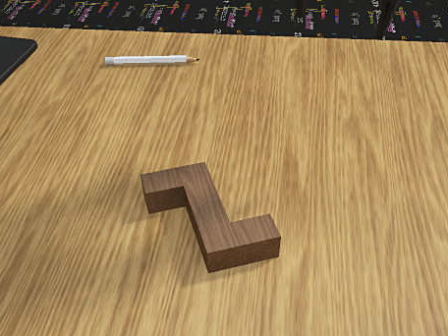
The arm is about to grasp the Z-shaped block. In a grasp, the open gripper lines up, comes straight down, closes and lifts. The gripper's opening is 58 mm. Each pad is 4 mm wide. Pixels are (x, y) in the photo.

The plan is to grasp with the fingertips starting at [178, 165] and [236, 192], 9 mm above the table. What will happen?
A finger catches its edge, and pushes it aside.
